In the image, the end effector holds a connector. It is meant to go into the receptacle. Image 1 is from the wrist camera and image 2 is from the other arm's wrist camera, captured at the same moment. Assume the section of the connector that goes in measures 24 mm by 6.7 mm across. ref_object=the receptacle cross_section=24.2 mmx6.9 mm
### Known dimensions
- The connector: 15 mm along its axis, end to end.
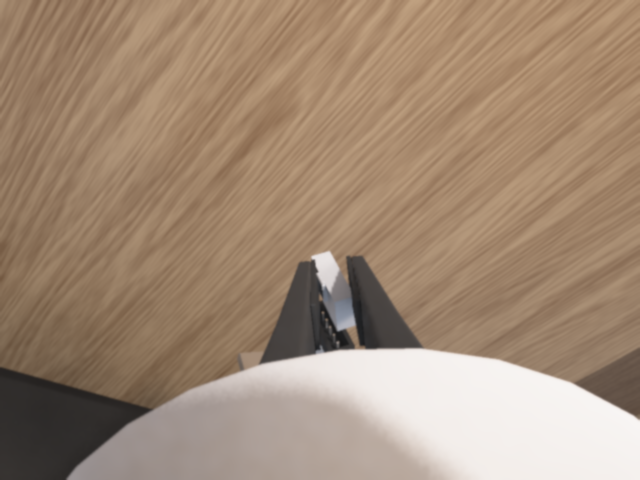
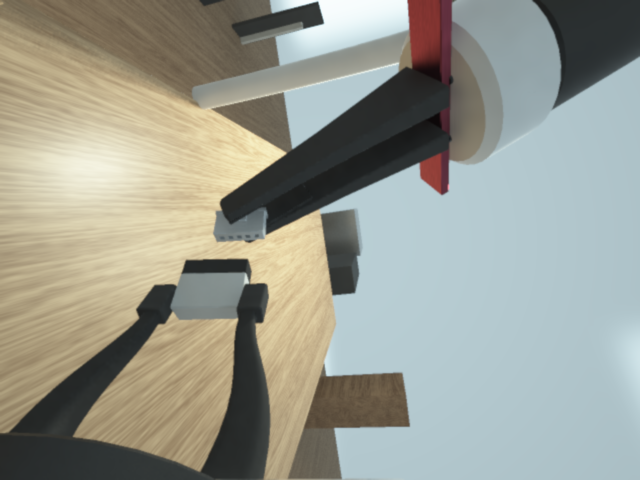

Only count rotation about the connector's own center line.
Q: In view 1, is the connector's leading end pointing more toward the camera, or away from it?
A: Away
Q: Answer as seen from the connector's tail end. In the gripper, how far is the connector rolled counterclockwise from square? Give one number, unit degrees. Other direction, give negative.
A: 15
